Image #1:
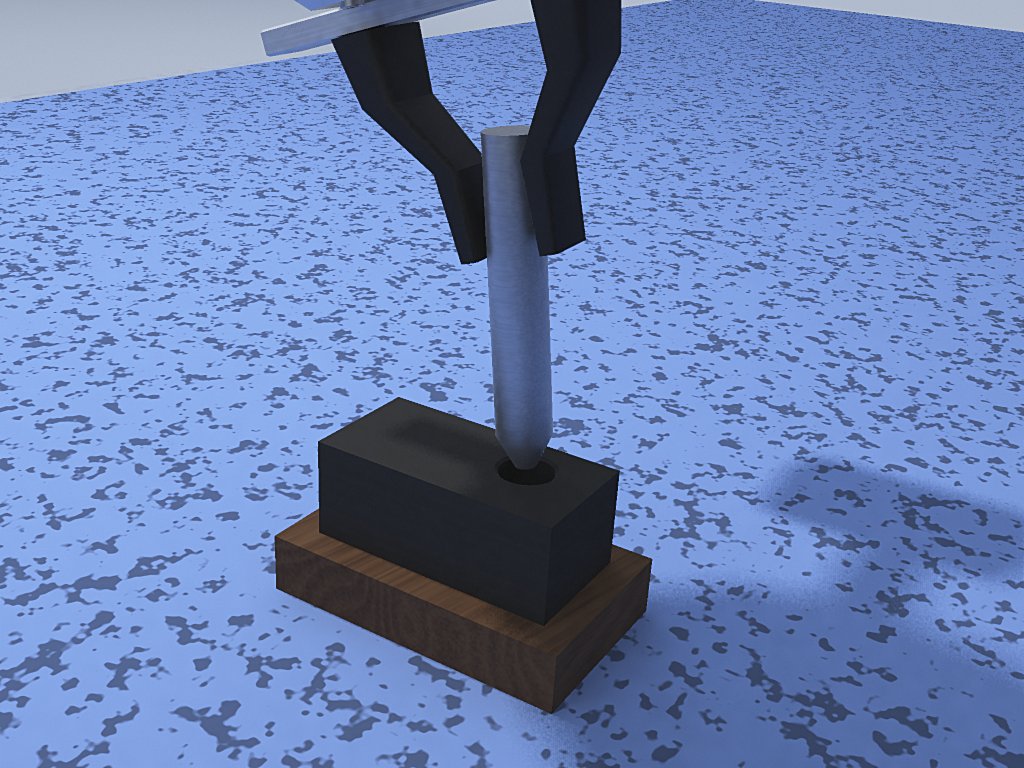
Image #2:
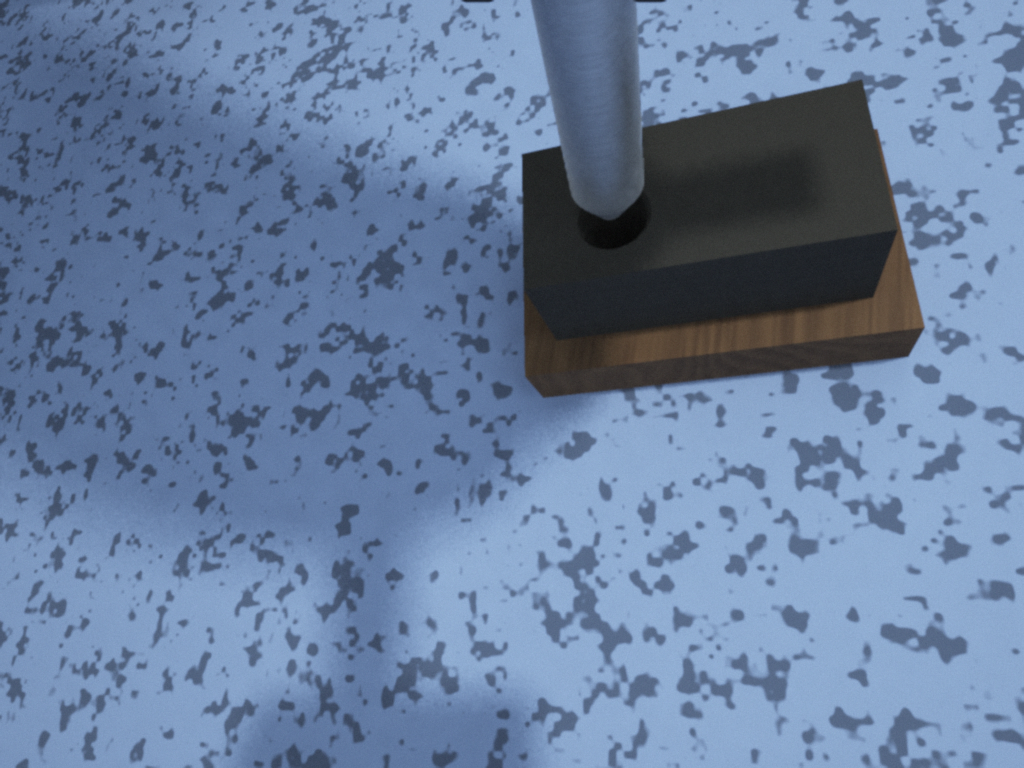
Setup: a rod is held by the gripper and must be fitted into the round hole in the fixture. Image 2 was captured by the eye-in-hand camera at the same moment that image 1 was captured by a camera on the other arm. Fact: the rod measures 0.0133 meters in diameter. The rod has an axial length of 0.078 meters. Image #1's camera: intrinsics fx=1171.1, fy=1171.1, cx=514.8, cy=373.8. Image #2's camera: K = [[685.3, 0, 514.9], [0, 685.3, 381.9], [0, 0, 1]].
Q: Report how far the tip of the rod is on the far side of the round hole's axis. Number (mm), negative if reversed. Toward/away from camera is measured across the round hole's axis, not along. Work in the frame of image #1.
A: -0.7
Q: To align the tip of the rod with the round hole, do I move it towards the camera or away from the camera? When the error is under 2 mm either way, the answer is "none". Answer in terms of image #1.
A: none
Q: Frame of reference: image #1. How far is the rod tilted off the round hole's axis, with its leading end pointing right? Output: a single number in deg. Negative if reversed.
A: +6
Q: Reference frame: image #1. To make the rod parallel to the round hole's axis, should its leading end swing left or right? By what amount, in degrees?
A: 6° left
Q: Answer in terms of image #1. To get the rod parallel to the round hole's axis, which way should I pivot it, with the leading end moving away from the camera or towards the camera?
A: Away
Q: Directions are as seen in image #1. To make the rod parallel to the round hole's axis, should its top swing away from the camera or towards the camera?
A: Towards
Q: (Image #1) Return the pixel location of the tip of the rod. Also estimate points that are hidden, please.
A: (525, 464)
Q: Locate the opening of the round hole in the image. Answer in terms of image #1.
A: (526, 469)
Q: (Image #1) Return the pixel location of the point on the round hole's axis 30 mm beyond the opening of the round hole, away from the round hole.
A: (534, 351)
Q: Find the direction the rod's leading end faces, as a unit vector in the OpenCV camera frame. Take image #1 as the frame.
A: [0.04, 0.93, 0.36]
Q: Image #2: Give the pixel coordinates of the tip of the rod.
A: (609, 208)
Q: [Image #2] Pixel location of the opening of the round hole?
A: (611, 215)
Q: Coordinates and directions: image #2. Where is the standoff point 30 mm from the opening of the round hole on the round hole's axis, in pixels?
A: (576, 108)
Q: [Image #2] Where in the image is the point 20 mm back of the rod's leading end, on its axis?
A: (601, 137)
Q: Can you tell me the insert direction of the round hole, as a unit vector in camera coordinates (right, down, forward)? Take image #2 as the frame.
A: [0.31, 0.33, 0.89]
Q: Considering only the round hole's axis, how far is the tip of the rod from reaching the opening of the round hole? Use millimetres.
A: 1.5 mm
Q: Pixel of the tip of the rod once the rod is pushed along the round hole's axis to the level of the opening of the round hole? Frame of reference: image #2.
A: (611, 212)
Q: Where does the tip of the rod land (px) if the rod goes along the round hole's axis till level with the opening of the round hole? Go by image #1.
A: (525, 470)
